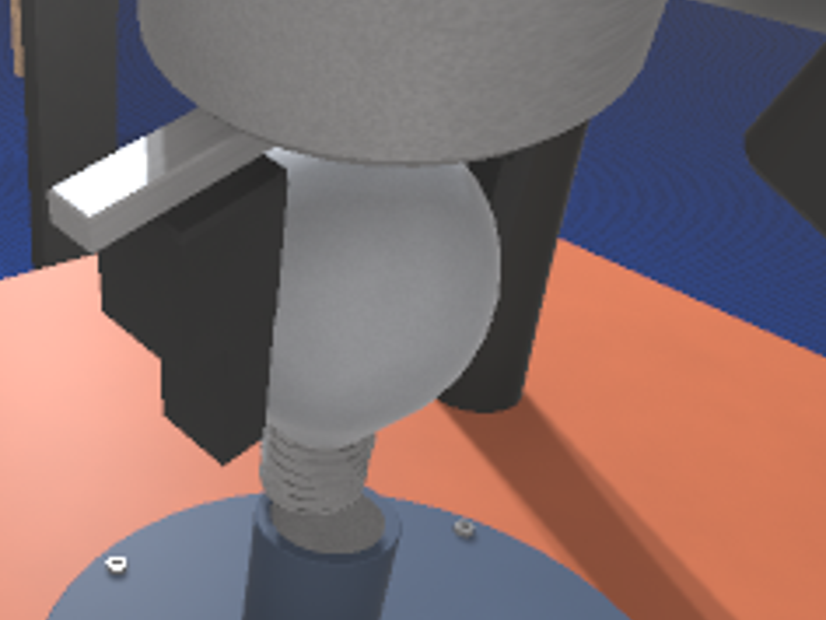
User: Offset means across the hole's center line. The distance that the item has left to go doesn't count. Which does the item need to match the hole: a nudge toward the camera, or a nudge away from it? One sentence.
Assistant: It needs a nudge toward the camera.
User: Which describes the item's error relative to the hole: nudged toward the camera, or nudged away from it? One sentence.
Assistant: It's nudged away from the camera.
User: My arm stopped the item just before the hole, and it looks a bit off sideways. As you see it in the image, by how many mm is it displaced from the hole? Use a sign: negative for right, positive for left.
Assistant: +5.2 mm
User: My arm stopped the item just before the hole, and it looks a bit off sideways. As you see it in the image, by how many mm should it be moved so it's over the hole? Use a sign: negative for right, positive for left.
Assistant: -5.2 mm
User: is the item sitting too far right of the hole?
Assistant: no
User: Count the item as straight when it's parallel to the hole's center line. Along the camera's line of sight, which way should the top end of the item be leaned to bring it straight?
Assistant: Away from the camera
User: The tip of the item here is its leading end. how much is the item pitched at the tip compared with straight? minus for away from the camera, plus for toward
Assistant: -15.6°
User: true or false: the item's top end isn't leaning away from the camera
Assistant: true
